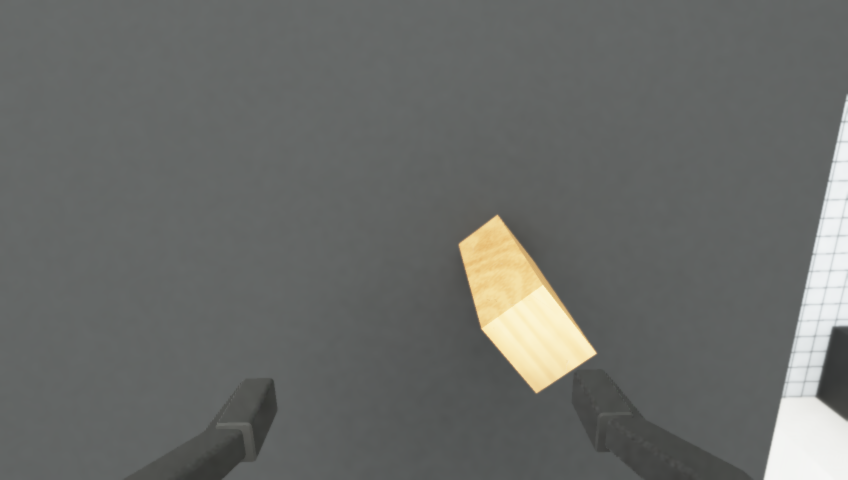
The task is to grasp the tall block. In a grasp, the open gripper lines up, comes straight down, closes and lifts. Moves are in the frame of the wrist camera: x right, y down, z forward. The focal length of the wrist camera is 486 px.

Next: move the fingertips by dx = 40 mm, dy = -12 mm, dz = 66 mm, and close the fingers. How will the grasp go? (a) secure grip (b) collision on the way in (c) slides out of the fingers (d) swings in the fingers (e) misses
a

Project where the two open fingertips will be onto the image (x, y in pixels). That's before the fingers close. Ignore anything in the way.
(413, 319) and (617, 314)

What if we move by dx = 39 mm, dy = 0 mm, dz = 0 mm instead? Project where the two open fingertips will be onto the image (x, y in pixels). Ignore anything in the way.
(407, 394) and (703, 387)

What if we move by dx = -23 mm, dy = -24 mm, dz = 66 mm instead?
(270, 291) and (473, 286)

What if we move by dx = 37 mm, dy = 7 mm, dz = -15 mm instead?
(396, 440) and (726, 431)

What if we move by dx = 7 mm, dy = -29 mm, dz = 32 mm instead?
(320, 287) and (564, 281)

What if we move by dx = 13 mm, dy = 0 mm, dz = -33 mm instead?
(290, 440) and (673, 430)

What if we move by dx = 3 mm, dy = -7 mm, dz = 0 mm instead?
(285, 371) and (581, 364)

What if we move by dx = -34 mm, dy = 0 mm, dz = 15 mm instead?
(188, 380) and (456, 373)
